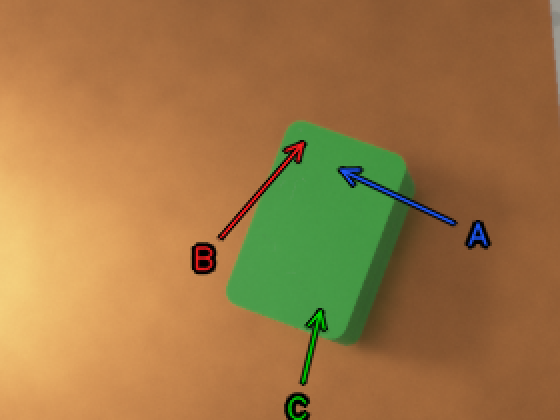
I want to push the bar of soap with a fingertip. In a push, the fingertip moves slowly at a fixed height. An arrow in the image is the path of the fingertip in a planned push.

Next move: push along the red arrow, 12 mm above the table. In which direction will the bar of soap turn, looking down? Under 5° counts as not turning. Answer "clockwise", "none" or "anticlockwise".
clockwise
